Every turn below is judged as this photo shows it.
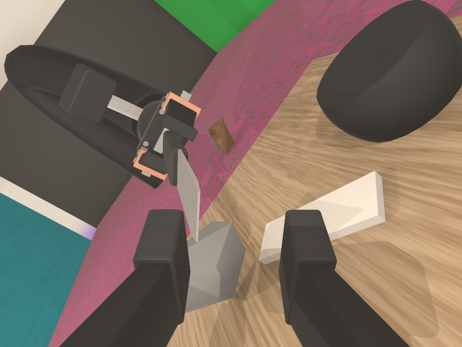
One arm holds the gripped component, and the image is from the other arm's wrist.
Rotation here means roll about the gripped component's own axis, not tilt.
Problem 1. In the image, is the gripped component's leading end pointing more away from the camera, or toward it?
Toward
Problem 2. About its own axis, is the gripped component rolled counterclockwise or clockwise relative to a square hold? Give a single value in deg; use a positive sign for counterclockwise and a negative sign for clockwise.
25.4
